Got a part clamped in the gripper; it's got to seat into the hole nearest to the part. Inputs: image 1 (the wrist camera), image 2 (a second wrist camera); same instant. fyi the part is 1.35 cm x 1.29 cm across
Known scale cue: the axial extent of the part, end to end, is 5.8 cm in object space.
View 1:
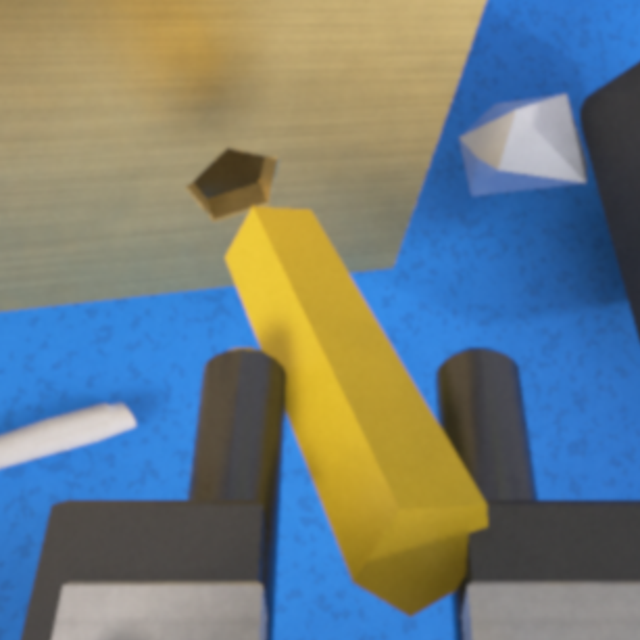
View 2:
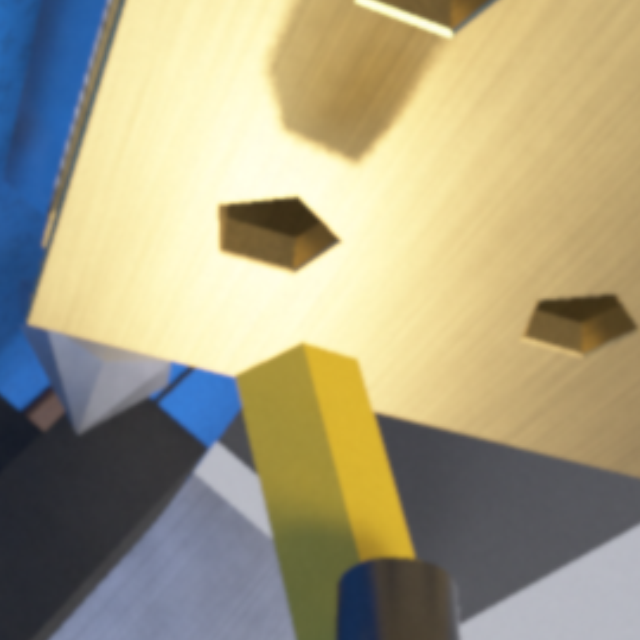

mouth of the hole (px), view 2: (274, 234)
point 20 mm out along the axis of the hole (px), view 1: (274, 279)
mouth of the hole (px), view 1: (235, 185)
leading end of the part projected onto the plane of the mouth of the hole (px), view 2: (307, 245)
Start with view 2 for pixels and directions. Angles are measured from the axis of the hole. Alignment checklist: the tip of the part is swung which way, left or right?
left
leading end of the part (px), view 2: (294, 377)
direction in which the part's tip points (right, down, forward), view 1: [-0.30, -0.42, 0.86]
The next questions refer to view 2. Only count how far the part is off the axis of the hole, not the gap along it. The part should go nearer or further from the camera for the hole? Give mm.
Nearer, 1.3 mm.
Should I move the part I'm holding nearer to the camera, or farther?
I should move it nearer.
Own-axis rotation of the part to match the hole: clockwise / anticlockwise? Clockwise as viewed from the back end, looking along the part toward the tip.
clockwise
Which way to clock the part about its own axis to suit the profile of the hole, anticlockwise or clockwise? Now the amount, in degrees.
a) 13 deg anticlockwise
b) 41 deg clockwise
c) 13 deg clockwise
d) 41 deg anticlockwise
c
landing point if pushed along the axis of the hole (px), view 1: (240, 164)
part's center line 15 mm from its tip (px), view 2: (326, 501)
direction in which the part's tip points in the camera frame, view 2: [-0.24, -0.88, 0.42]
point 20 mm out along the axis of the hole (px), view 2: (257, 388)
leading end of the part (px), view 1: (274, 245)
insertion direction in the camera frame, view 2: [0.06, -0.90, 0.44]
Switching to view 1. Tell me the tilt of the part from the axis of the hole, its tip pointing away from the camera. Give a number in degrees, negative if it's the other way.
17
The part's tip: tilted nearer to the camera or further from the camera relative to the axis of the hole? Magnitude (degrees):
further, 17 deg
